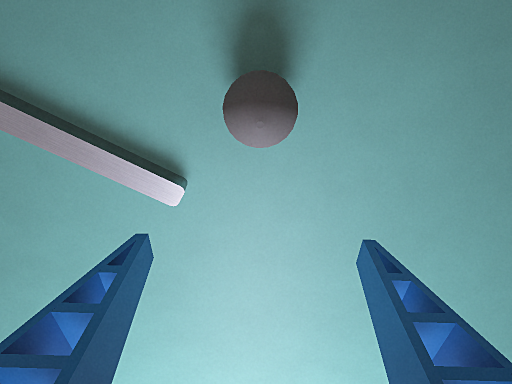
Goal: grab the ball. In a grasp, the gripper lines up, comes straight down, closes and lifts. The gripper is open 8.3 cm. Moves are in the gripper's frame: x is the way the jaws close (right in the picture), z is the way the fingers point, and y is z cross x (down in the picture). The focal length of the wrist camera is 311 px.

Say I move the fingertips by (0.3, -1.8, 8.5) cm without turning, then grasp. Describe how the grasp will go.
It slips out of the fingers as they lift.

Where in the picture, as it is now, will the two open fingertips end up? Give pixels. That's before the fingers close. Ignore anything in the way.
(193, 121) and (333, 125)

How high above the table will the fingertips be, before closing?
4.1 cm

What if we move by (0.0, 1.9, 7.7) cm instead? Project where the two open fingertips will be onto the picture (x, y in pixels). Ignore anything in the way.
(191, 182) and (321, 185)

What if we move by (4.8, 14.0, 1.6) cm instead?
(260, 377) and (380, 381)
